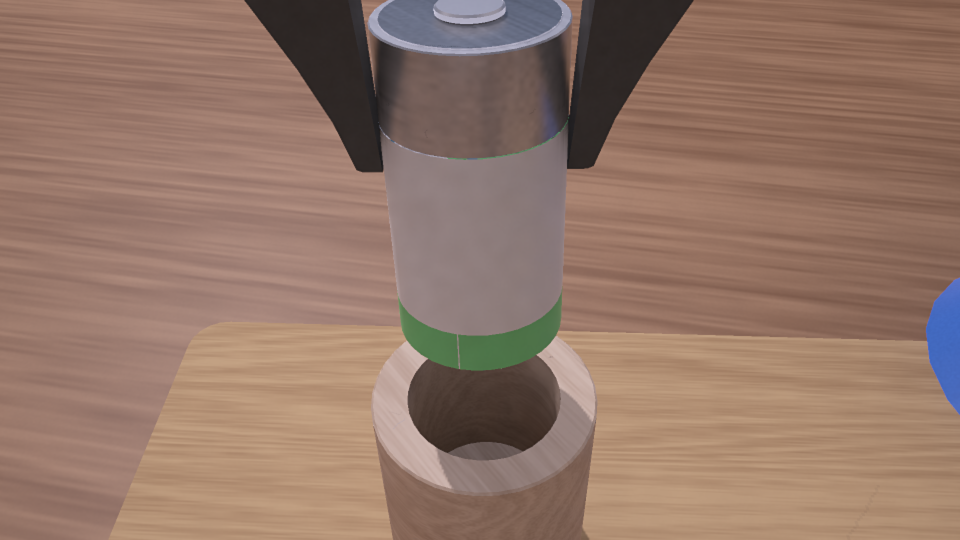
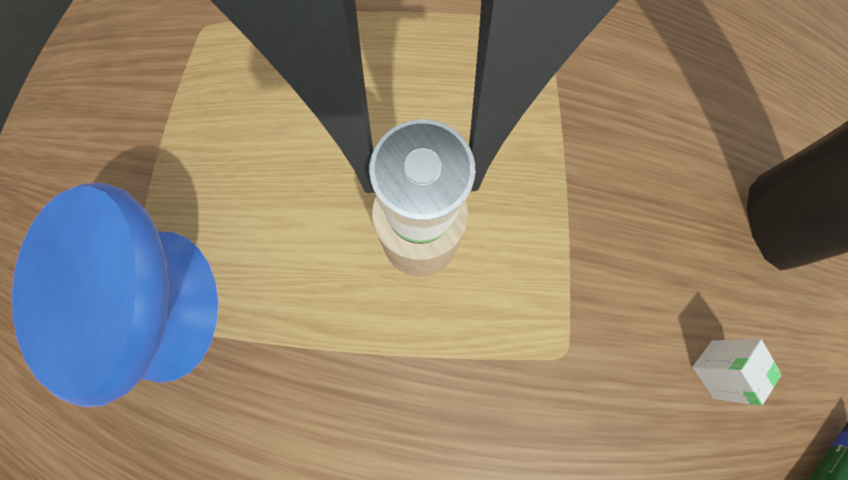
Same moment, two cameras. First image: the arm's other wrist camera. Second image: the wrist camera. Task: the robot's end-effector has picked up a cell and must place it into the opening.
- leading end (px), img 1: [480, 317]
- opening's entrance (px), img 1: [484, 395]
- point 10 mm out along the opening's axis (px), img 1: [483, 357]
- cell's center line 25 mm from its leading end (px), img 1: [476, 183]
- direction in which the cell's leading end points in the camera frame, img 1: [0.03, 0.80, 0.59]
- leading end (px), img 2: [420, 207]
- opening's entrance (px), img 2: [419, 212]
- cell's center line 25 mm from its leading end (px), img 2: [421, 191]
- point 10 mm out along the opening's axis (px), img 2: [419, 204]
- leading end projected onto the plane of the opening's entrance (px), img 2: [420, 219]
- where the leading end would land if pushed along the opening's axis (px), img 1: [482, 381]
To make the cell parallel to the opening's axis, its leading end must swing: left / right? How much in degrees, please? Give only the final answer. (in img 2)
0.6° right
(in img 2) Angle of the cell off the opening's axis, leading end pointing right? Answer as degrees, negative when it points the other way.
-0.6
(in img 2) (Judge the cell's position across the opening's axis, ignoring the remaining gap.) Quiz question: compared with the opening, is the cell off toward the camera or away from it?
Toward it
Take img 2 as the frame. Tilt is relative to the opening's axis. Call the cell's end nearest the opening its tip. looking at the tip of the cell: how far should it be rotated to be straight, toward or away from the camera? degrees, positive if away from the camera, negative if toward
-6.7°
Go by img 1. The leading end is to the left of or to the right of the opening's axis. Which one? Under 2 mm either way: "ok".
ok
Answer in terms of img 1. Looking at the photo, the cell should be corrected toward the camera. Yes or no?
Yes
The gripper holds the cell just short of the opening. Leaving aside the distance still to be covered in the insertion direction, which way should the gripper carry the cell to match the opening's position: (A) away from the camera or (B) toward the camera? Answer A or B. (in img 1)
B
